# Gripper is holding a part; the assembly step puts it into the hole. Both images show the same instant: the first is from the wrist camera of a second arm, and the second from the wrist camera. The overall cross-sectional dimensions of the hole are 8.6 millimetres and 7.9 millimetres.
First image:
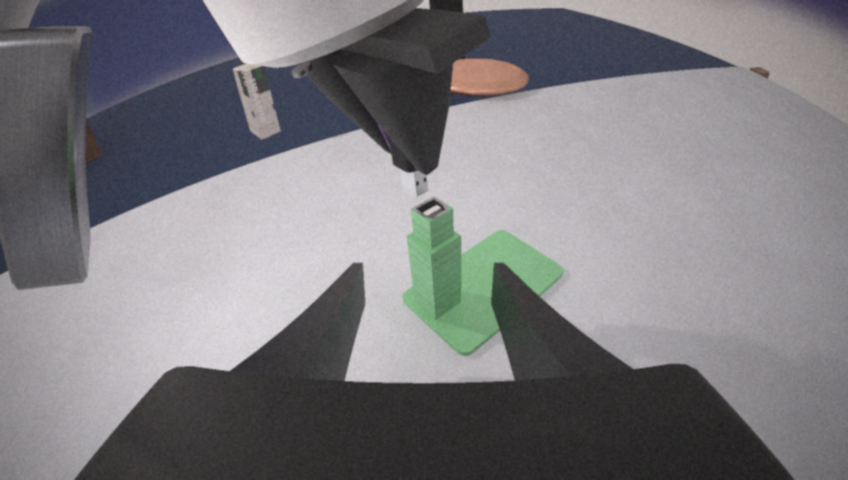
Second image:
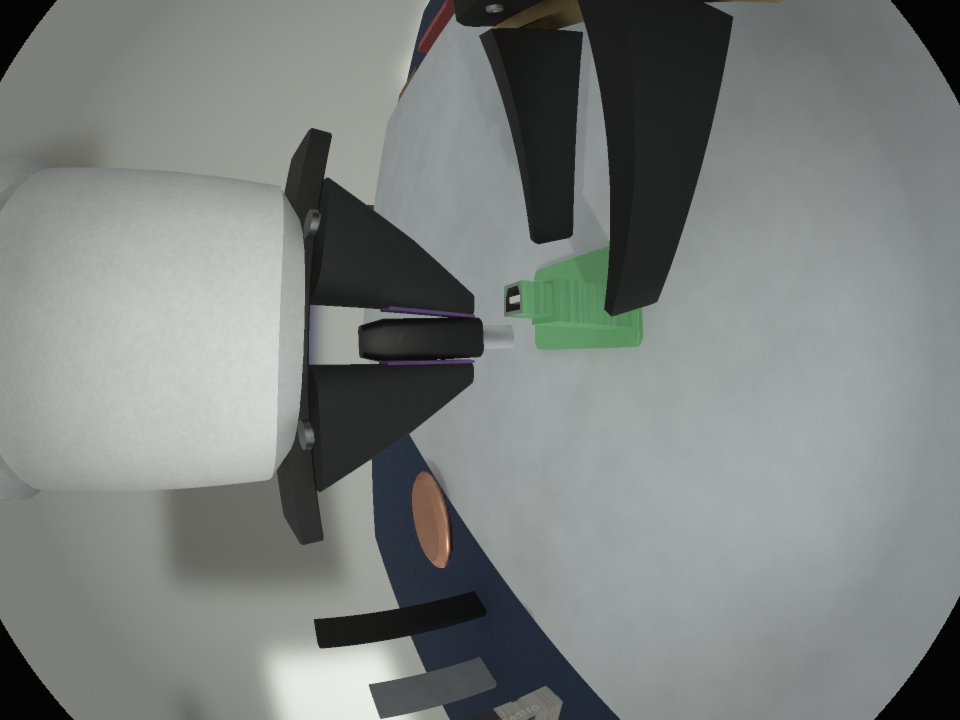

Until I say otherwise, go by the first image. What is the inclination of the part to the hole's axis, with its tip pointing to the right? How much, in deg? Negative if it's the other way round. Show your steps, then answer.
Tip at [416, 191]
10 mm back along its center line: [413, 168]
If it were straight, that would be at [414, 168]
The difference has a component of 0.9 px to the left
At about 2.73 px/mm, that's 0.9 / 2.73 = 0.3 mm
Its tail end leans asin(0.3 / 10) = 2° that way, so its tip points to the right
Final answer: +2
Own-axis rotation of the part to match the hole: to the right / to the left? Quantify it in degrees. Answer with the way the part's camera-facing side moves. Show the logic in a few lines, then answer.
Across its tip, its midline runs from [408, 195] to [425, 187]
Matched to the hole, that would run from [408, 195] to [424, 186]
So it's rolled about 1° to the left
Final answer: right, 1 degree
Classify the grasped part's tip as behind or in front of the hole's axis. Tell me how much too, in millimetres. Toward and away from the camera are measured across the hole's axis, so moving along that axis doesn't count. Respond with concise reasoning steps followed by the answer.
The first image: tip at [416, 191], hole at [431, 208]
The second image: tip at [507, 336], hole at [512, 298]
Let g be the gap along the axis, d the offset away from the first image's camera, and s the offset to the right in the first image
s ≈ -5.0 mm
In the first image it looks 7.0 mm out along the axis: 0.8 g + 0.6 d + 0.01 s = 7.0
In the second image it looks 12.4 mm across the axis (down is positive): 0.9 d - 0.43 s = 12.4
Solving: g = 0.3 mm, d = 11.4 mm
Final answer: behind, 11.4 mm
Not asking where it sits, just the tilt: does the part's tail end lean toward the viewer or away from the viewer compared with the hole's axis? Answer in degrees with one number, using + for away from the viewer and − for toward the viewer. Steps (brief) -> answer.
If it were straight, the part would be seen about 56° from end-on
It's seen about 58° from end-on
Its tail end leans 58 - 56 = 2° away from the viewer, so its tip points toward the viewer
Final answer: +2
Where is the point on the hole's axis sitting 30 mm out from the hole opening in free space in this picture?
[426, 132]
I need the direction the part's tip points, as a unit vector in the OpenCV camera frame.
[0.10, 0.77, 0.63]
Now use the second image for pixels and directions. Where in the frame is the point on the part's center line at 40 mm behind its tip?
[385, 340]
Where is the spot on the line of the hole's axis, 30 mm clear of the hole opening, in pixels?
[423, 291]
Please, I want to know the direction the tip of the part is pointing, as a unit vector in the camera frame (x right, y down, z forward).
[0.90, -0.05, 0.44]
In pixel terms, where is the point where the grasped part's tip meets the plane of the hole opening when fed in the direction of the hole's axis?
[508, 336]
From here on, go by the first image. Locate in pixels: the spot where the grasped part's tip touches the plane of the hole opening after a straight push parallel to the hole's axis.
[416, 191]
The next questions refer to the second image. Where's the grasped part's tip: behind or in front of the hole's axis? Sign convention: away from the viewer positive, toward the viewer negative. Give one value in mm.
+1.2
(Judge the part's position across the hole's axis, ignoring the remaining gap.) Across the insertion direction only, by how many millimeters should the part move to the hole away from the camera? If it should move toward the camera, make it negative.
-1.2 mm
